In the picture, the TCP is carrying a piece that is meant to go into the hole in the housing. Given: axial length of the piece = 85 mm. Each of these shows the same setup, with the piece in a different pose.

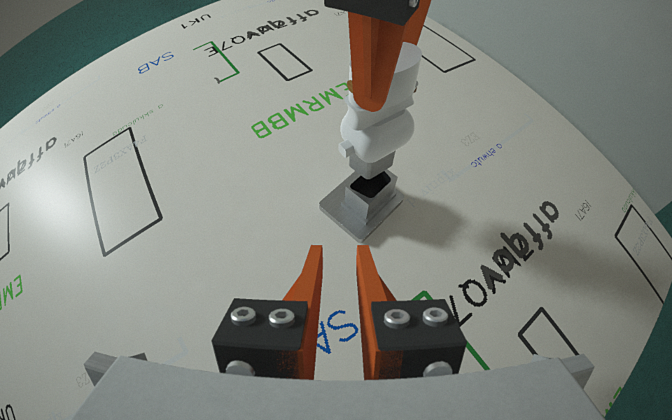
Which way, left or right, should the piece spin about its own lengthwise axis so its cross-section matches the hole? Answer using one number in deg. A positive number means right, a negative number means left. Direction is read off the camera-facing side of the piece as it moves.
12
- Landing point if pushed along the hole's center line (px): (370, 179)
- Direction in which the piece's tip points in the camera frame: [0.00, 0.48, 0.88]

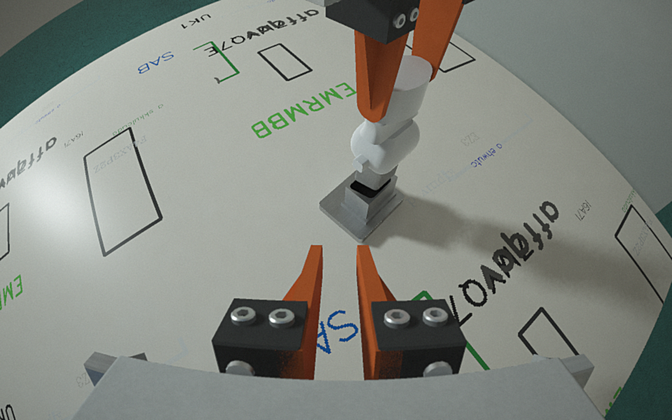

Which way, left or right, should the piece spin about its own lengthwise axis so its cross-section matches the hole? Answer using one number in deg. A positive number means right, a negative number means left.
0
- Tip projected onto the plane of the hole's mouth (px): (374, 183)
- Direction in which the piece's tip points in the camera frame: [-0.06, 0.51, 0.86]

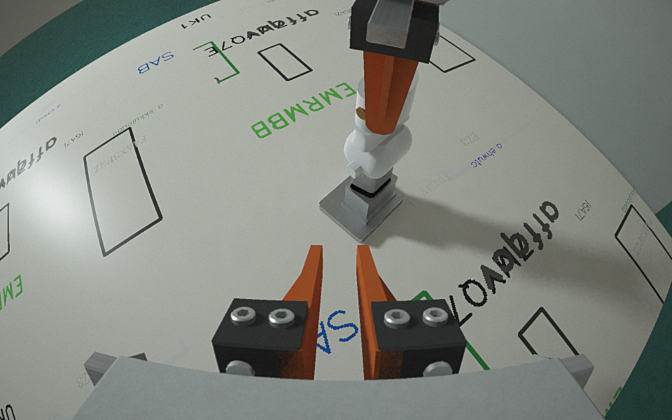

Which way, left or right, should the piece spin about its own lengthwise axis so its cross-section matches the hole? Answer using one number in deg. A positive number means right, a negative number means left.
0
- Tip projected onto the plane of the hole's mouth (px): (372, 181)
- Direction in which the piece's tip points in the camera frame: [-0.01, 0.49, 0.87]

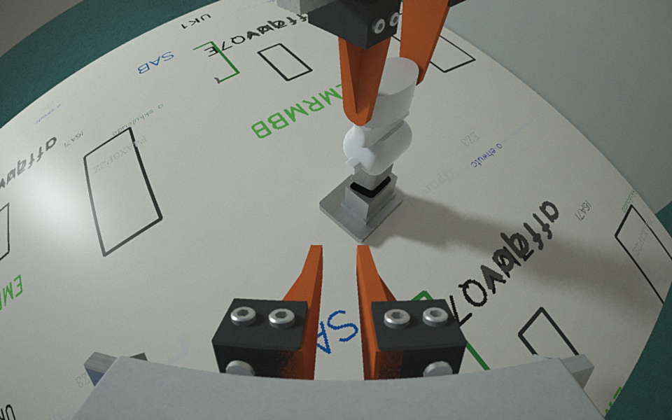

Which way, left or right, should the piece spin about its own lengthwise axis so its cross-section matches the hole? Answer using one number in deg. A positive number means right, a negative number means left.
0
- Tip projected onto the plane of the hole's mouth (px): (371, 181)
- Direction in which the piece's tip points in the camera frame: [-0.01, 0.49, 0.87]

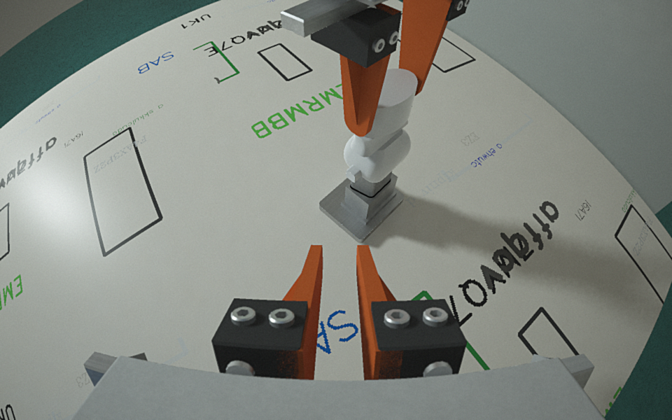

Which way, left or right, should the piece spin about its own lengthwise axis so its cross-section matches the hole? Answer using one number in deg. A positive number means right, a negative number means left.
0
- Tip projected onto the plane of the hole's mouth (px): (372, 181)
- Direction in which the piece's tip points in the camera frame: [-0.01, 0.49, 0.87]

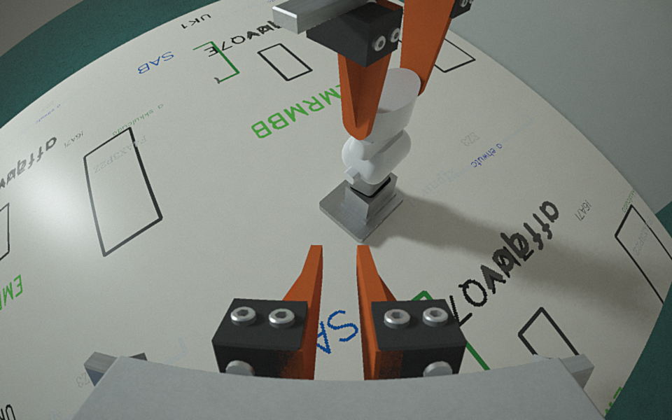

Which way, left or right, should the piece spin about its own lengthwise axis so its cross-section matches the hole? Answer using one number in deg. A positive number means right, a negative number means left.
-1
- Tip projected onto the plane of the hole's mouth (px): (369, 184)
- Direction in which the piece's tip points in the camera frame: [-0.03, 0.43, 0.90]

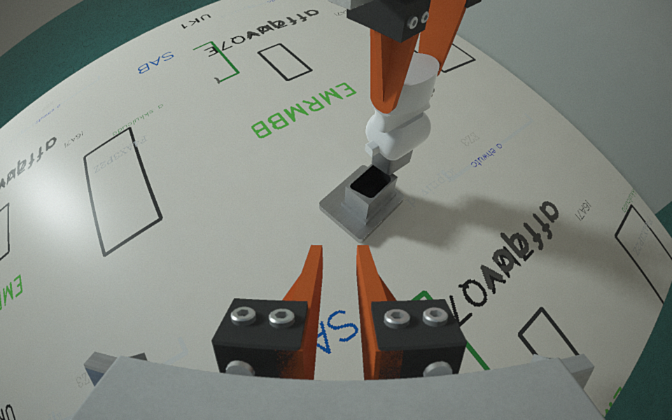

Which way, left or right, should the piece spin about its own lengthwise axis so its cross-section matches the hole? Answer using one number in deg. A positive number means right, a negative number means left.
10
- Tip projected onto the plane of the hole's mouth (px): (391, 163)
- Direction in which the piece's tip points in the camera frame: [0.02, 0.47, 0.88]

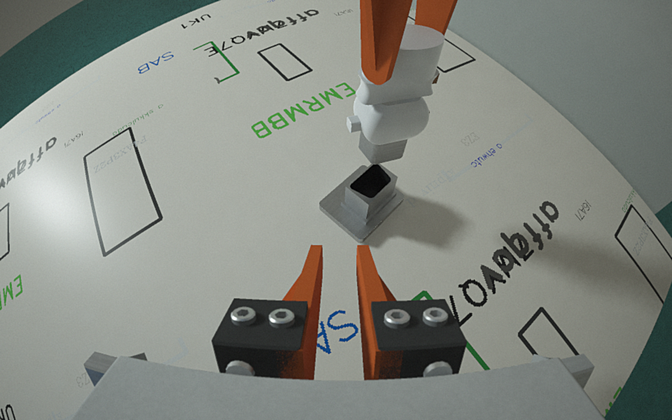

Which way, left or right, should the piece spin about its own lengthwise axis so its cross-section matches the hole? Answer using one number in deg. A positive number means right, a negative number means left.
28
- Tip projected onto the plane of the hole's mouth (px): (377, 176)
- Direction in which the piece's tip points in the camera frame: [-0.03, 0.50, 0.87]
